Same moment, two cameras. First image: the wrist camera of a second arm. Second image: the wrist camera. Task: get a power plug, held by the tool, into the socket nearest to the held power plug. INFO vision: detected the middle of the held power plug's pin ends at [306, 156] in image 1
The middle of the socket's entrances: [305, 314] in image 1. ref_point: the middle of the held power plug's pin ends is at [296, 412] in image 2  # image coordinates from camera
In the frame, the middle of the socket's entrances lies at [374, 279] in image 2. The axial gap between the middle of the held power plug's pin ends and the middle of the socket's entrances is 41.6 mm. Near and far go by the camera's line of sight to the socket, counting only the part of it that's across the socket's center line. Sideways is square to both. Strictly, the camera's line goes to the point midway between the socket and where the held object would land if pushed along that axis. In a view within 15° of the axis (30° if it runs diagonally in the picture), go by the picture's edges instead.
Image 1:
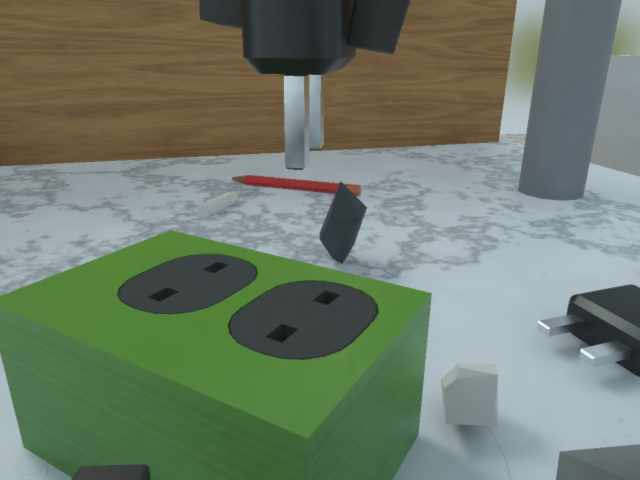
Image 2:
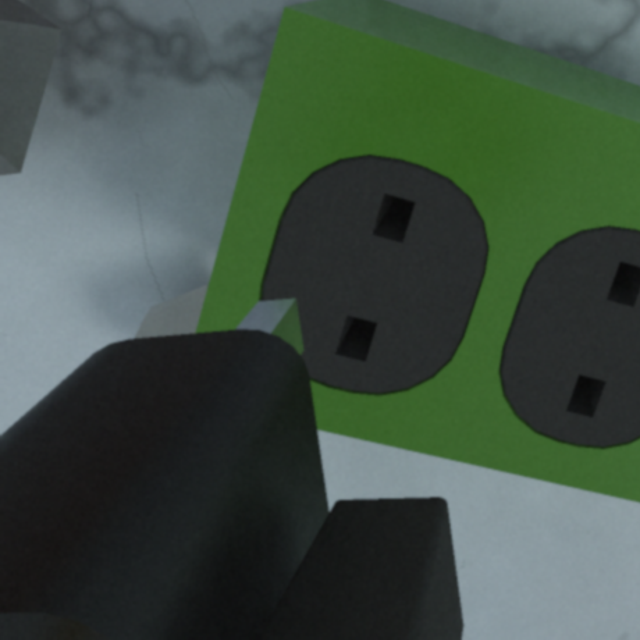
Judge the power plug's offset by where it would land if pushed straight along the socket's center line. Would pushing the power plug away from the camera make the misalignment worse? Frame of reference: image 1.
No
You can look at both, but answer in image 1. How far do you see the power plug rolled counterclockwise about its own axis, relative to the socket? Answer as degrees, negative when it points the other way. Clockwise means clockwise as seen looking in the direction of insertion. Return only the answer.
+22
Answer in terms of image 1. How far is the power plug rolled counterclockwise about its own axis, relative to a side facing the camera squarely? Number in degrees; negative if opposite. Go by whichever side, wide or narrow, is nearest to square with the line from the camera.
-10
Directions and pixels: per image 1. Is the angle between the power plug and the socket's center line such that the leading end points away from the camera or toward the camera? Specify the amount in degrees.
0°
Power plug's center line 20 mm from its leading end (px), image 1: [306, 65]
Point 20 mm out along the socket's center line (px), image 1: [305, 242]
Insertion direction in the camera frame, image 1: [-0.01, 0.94, 0.35]
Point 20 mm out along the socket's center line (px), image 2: [345, 334]
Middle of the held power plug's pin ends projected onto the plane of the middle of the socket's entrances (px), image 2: [371, 274]
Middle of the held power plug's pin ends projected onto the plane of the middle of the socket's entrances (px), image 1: [306, 315]
